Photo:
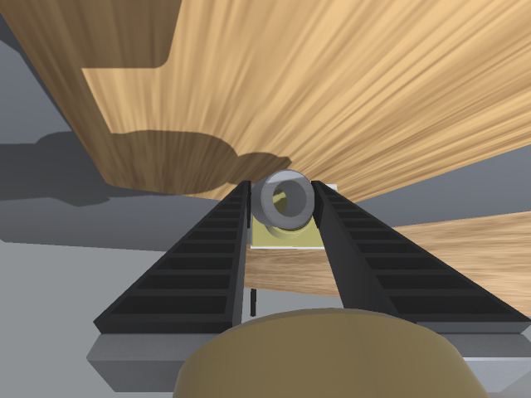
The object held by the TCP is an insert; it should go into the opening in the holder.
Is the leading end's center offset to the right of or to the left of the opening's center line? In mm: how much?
12.4 mm left

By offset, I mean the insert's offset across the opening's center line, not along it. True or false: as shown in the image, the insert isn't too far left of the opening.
False

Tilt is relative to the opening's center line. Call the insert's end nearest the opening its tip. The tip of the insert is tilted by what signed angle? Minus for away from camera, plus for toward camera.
-7°

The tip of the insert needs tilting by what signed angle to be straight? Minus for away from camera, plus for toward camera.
+7°

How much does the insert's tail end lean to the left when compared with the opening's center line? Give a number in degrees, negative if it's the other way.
-21

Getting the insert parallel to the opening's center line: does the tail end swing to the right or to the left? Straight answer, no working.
Left

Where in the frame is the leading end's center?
(273, 201)

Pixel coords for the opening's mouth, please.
(289, 208)

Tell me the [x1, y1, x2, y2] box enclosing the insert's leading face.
[249, 177, 295, 226]

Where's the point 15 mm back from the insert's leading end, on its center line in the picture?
(281, 200)

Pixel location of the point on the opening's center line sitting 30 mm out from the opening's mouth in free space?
(296, 194)

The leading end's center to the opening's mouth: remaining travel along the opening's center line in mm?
13.2 mm

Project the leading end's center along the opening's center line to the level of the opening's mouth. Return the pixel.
(271, 207)

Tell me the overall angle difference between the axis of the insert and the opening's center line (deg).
22
